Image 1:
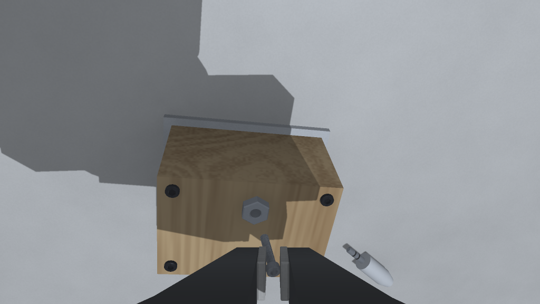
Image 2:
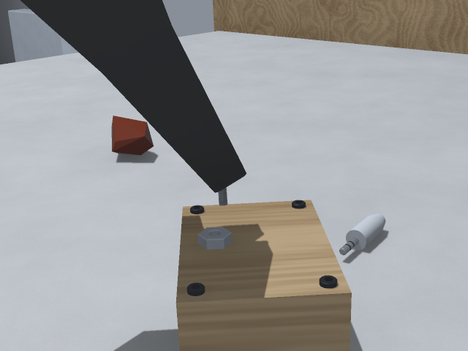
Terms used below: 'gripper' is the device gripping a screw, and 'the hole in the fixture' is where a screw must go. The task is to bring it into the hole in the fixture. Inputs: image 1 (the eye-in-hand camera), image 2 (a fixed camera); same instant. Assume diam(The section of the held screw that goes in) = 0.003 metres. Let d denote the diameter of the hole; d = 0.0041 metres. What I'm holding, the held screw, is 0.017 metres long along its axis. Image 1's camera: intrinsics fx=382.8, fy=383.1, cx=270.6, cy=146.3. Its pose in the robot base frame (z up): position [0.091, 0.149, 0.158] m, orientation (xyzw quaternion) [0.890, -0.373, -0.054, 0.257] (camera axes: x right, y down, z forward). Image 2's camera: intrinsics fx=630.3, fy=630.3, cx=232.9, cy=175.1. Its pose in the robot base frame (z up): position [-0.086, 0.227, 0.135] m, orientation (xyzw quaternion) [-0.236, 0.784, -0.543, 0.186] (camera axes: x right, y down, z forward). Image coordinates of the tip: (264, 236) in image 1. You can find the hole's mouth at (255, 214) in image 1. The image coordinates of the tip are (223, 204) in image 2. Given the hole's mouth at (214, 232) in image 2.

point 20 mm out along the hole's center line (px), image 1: (259, 253)
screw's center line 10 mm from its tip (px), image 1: (269, 257)
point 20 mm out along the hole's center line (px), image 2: (211, 175)
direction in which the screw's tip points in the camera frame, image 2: [0.06, 0.97, 0.24]
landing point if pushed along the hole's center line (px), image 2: (224, 228)
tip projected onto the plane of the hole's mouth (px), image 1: (262, 221)
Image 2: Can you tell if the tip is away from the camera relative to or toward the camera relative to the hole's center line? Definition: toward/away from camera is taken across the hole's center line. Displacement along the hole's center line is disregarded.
away
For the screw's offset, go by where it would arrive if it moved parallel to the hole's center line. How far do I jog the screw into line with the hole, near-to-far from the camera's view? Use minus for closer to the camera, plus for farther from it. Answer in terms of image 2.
-2.9 mm
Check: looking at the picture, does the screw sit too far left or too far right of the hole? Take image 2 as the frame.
Too far right
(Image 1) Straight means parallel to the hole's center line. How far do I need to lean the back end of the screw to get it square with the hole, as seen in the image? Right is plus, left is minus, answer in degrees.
-6°
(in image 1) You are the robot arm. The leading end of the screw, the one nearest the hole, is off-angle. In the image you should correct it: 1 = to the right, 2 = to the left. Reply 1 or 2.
1
